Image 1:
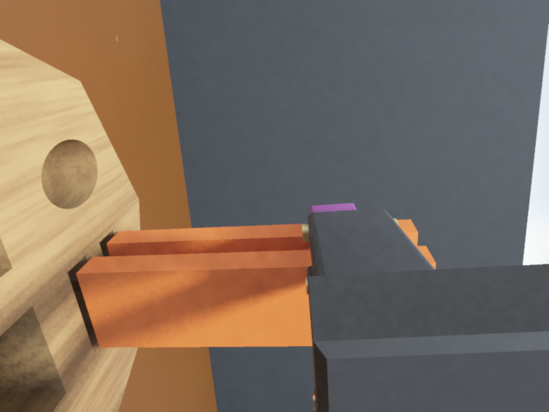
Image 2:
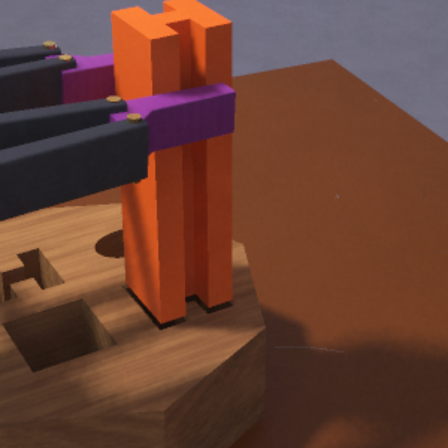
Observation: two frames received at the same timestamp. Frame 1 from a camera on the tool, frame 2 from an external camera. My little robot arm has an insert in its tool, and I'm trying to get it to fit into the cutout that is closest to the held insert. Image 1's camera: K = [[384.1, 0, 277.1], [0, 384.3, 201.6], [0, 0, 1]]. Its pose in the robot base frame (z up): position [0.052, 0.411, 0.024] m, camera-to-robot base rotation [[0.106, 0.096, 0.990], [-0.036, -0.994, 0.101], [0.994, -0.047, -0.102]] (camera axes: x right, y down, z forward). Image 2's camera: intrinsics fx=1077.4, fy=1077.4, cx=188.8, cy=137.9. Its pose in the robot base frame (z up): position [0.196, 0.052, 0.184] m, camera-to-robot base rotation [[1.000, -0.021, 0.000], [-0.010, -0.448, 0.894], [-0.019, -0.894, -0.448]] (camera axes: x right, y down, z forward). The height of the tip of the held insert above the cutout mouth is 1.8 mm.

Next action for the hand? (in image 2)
It's lined up and straight, so push it straight in.
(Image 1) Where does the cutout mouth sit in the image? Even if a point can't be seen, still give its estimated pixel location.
[105, 286]
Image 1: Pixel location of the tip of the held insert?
[110, 286]
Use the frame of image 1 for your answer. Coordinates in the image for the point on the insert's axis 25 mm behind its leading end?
[174, 284]
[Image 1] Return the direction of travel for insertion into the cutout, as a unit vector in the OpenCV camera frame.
[-0.99, 0.05, 0.10]
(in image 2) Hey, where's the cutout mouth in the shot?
[178, 294]
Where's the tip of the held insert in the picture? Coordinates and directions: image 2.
[178, 291]
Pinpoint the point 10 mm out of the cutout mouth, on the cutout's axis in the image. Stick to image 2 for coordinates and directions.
[178, 273]
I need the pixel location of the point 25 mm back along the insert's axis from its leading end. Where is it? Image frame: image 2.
[176, 235]
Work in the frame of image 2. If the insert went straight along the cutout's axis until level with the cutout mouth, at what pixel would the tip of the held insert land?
[178, 295]
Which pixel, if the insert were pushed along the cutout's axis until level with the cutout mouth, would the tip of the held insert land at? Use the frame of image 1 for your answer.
[105, 286]
